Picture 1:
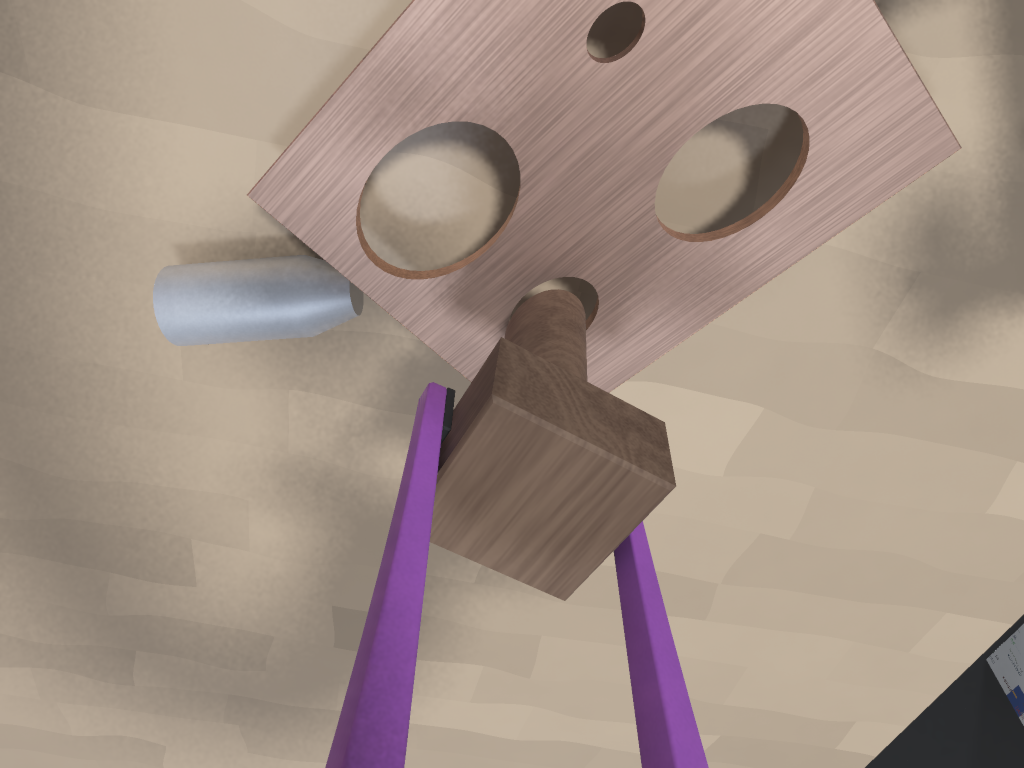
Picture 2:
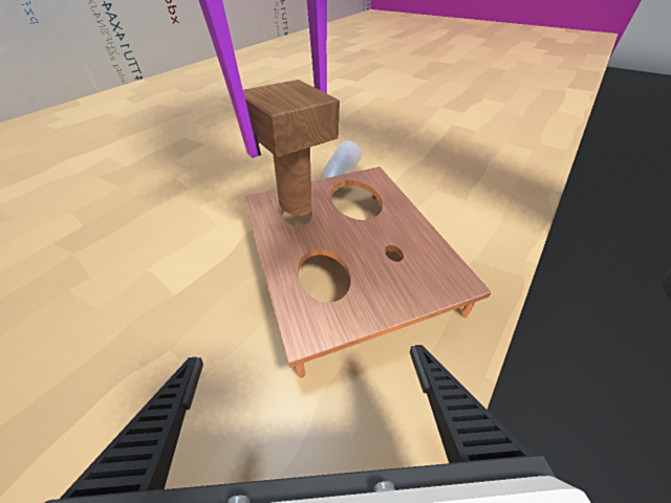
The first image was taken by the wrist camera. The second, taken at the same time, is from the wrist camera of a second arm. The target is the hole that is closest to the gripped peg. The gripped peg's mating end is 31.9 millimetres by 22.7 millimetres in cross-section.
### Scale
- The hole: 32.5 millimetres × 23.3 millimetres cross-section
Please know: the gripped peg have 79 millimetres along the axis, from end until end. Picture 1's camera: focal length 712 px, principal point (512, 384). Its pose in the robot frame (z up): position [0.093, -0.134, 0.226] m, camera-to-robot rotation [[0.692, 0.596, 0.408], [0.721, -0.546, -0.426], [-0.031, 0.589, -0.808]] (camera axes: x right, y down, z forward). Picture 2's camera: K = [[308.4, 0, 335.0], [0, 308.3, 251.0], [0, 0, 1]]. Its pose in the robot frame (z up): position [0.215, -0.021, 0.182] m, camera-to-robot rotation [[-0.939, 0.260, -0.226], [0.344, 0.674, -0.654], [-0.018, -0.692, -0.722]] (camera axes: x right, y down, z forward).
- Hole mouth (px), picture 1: (552, 316)
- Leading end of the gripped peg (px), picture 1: (544, 332)
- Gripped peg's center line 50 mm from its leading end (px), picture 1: (537, 430)
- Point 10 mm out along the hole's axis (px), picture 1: (553, 333)
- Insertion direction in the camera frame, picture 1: [0.03, -0.59, 0.81]
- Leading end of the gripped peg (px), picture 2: (295, 204)
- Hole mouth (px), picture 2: (296, 212)
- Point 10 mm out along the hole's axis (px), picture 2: (295, 202)
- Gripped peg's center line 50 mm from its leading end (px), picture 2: (290, 142)
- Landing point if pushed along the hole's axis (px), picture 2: (295, 210)
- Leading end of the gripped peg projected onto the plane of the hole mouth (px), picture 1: (544, 322)
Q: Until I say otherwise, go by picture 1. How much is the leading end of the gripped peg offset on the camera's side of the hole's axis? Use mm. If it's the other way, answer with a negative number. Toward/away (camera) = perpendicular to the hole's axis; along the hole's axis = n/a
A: -2.2
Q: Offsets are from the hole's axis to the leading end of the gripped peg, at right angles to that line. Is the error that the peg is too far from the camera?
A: Yes
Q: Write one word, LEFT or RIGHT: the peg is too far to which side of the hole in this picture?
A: LEFT
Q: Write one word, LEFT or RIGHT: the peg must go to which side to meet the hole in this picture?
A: RIGHT
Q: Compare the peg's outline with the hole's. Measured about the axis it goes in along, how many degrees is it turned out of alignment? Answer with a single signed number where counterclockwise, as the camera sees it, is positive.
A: +17 degrees
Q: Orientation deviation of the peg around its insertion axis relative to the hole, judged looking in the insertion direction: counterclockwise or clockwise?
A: counterclockwise
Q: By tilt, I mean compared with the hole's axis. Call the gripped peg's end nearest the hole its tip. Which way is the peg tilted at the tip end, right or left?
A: Right
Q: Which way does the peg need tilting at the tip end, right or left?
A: Left
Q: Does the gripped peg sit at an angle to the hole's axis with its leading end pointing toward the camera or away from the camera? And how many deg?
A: Away, 2°
